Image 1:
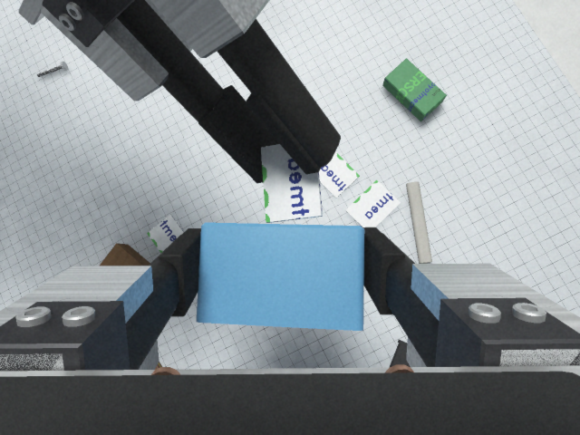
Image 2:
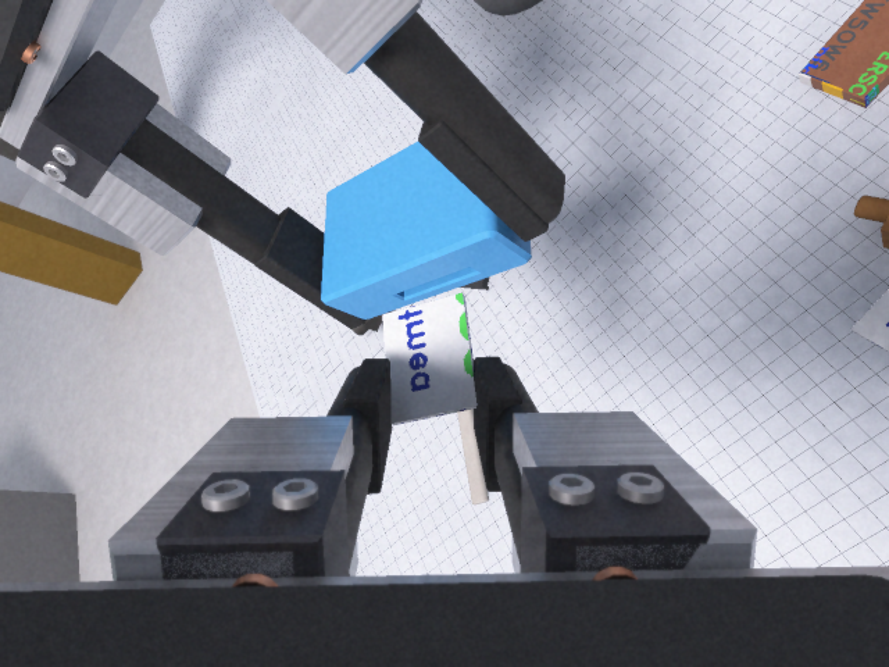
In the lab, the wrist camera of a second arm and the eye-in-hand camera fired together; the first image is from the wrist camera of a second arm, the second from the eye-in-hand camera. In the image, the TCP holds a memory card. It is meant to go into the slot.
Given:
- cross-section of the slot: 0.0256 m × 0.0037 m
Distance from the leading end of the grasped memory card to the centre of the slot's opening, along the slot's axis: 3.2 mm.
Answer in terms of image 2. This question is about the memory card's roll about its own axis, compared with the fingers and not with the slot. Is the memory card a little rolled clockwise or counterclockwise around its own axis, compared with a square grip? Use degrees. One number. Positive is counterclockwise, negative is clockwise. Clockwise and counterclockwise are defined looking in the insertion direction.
22.1
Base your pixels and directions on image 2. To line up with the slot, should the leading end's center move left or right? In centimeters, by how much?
right, 0.3 cm
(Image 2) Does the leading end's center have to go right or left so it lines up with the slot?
right
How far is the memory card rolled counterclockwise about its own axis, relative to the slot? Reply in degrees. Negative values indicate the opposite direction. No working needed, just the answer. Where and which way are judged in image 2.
-17.5
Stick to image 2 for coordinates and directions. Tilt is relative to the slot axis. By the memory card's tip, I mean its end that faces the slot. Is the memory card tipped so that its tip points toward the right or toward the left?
Its tip points toward the left.
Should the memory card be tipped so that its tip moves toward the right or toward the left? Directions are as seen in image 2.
Its tip should move toward the right.
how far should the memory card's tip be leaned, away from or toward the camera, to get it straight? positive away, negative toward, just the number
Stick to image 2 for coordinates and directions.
-3.9°
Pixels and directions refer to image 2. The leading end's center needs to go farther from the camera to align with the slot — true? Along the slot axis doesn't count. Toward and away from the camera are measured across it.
no
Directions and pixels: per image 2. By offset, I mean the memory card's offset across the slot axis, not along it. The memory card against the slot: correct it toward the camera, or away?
toward the camera
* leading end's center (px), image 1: (293, 219)
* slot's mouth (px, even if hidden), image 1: (276, 226)
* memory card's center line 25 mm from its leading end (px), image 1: (289, 159)
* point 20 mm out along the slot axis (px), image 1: (278, 177)
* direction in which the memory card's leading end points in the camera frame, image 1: [0.07, 0.99, -0.11]
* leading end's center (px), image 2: (423, 304)
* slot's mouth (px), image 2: (434, 284)
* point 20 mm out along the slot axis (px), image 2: (436, 355)
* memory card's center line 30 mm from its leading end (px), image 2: (433, 408)
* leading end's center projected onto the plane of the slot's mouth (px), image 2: (422, 294)
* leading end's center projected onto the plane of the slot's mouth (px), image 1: (293, 227)
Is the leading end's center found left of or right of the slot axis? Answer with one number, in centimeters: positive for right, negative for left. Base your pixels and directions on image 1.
0.7
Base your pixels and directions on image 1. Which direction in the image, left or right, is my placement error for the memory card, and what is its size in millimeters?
Right, 7 mm
